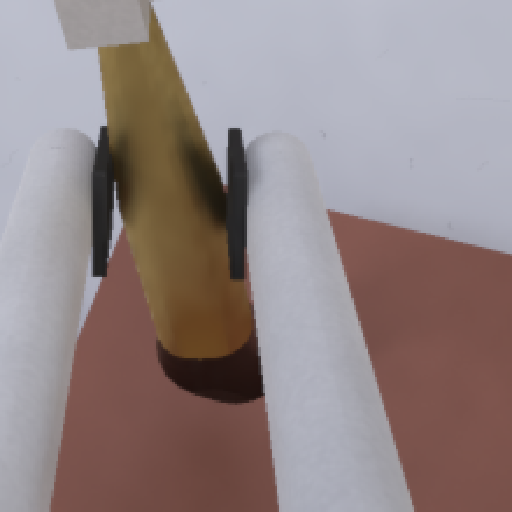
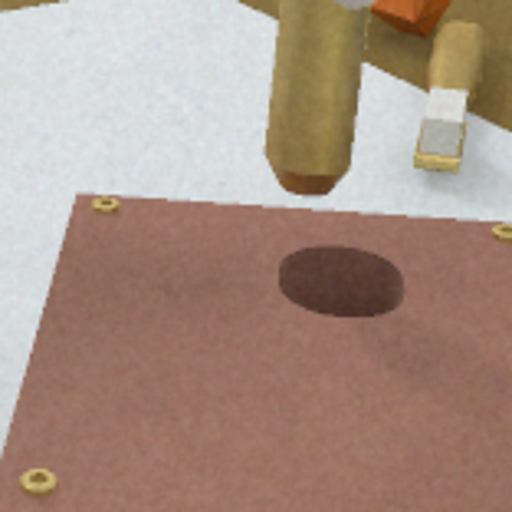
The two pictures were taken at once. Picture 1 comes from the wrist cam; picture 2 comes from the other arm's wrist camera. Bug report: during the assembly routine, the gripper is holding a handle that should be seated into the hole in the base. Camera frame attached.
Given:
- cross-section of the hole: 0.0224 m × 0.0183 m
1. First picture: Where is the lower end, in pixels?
(208, 339)

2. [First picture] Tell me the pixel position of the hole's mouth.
(221, 346)

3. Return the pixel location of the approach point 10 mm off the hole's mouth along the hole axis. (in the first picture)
(220, 316)

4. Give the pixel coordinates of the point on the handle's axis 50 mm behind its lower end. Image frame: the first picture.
(152, 124)

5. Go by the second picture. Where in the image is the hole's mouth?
(340, 280)

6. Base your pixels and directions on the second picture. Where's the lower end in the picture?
(303, 187)

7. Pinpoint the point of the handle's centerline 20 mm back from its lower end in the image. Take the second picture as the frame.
(319, 50)

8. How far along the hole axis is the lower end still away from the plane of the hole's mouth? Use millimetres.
14.8 mm

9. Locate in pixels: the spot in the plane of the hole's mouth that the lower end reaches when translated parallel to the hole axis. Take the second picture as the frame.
(294, 276)

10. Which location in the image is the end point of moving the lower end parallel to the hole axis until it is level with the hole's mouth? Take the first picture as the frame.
(210, 384)

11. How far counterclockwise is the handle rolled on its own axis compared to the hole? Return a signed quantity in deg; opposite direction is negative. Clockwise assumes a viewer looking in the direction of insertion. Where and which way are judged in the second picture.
16.9

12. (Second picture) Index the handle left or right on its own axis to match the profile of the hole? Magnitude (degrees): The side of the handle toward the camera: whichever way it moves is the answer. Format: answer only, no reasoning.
Left, 16.9°

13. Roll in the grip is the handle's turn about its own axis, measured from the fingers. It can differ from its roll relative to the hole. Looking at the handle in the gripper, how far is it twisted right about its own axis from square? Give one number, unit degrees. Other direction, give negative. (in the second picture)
-0.5

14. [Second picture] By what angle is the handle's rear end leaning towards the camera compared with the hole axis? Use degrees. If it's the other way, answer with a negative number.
-8.2

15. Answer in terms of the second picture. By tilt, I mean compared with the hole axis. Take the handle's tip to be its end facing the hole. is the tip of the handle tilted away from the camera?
no

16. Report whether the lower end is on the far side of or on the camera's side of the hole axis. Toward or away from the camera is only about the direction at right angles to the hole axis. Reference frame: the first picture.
Camera's side

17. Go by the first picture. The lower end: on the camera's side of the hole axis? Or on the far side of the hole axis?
Camera's side
